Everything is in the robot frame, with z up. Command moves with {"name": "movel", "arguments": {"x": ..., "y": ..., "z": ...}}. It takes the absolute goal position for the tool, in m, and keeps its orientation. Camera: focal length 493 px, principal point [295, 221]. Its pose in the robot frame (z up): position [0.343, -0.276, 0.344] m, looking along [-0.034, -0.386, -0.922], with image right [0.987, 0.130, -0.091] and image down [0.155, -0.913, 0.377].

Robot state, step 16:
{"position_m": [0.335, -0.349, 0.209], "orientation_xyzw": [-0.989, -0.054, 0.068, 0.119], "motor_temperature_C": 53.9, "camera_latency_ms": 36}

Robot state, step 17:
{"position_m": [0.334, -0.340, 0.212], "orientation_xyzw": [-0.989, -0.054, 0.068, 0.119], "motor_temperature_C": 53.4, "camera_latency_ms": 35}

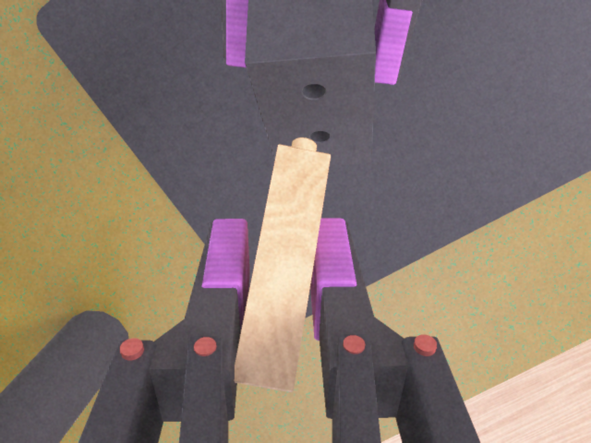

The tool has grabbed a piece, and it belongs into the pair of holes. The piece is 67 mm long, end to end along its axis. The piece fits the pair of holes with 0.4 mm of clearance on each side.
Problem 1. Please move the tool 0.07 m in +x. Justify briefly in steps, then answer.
Now at [0.334, -0.340, 0.212]
Move by [0.070, 0.000, 0.000]
x: 0.334 + 0.070 = 0.404
y: -0.340 + 0.000 = -0.340
z: 0.212 + 0.000 = 0.212
=> {"name": "movel", "arguments": {"x": 0.404, "y": -0.340, "z": 0.212}}
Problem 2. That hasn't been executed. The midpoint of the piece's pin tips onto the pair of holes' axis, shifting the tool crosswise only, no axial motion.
{"name": "movel", "arguments": {"x": 0.341, "y": -0.351, "z": 0.201}}
